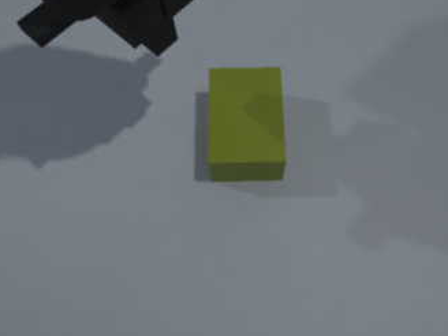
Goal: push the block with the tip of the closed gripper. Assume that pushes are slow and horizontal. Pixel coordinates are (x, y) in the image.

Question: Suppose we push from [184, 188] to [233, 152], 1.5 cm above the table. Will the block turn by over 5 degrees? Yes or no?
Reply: Yes
